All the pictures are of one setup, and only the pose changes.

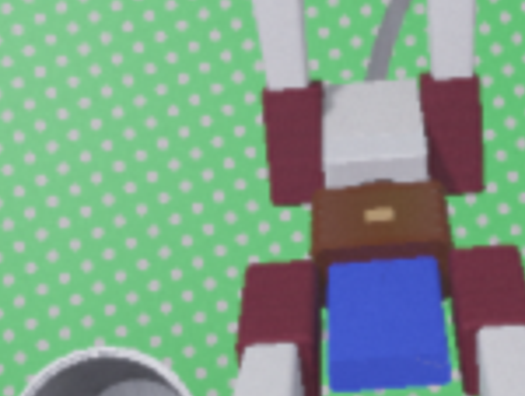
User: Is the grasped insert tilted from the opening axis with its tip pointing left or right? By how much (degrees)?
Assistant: 0°
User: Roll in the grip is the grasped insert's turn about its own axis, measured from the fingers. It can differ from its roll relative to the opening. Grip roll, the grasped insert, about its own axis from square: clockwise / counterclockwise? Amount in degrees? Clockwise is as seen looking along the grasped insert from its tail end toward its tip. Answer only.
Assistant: 0°
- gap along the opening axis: 0.2 mm

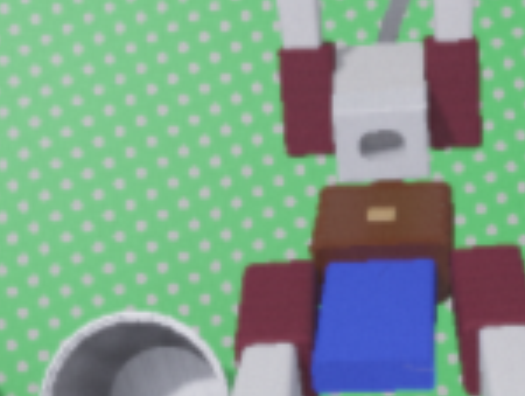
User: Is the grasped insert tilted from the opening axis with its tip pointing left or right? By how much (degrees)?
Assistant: 3° right
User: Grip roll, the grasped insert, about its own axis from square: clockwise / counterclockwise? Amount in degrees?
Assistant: 0°
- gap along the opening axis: 16.7 mm

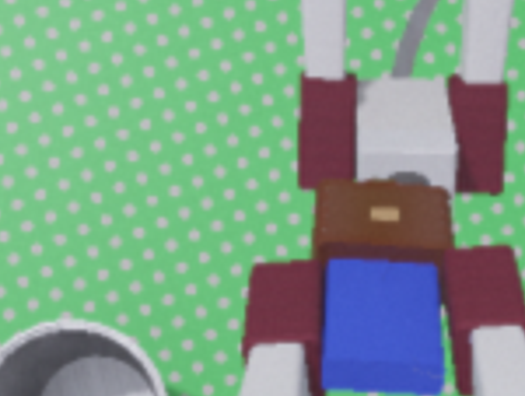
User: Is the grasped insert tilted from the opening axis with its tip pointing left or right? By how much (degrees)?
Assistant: 2° right
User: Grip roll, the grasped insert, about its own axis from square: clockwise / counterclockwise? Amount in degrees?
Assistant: 9° clockwise
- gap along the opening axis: 7.2 mm

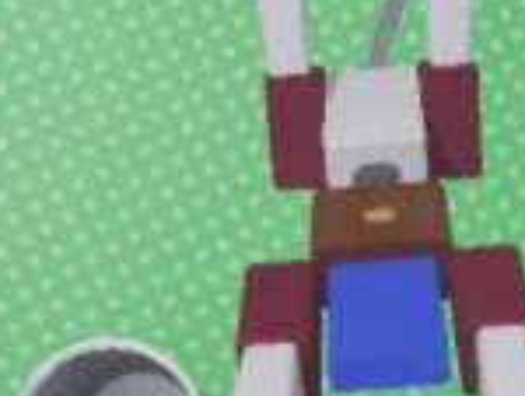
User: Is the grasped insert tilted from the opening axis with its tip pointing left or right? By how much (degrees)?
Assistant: 0°
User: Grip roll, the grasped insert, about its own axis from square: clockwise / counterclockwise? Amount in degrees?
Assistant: 0°
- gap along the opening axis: 4.8 mm

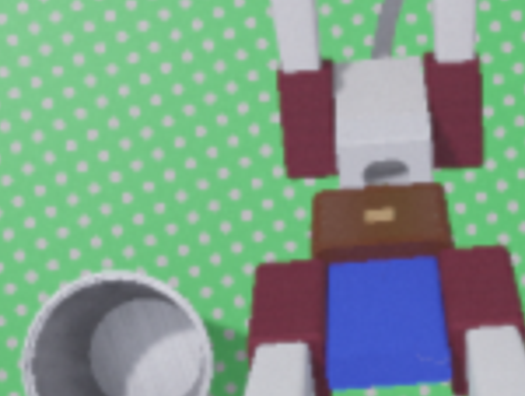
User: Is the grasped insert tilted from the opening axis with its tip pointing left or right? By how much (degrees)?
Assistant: 0°
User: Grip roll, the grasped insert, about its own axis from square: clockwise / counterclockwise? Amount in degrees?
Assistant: 0°
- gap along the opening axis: 12.8 mm

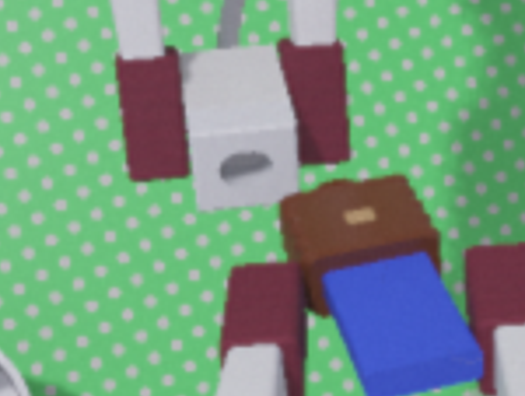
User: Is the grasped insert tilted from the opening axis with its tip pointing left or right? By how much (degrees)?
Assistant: 5° left
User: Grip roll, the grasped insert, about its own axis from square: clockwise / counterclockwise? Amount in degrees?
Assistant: 0°
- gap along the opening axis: 0.4 mm

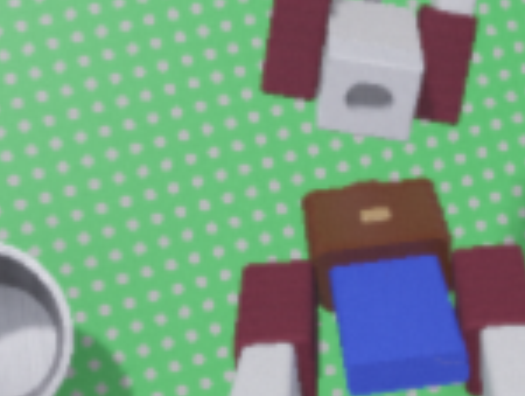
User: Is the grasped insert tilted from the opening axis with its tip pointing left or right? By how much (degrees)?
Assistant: 5° left
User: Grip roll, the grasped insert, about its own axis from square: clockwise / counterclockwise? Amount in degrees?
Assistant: 0°
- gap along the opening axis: 16.1 mm

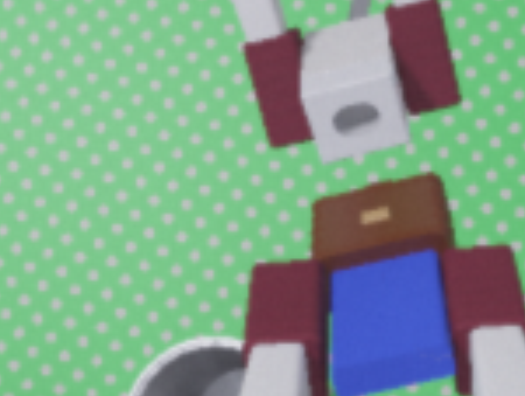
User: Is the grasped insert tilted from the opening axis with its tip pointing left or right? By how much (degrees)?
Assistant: 0°
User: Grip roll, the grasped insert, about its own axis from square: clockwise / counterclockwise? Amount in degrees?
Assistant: 10° counterclockwise
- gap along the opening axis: 18.0 mm
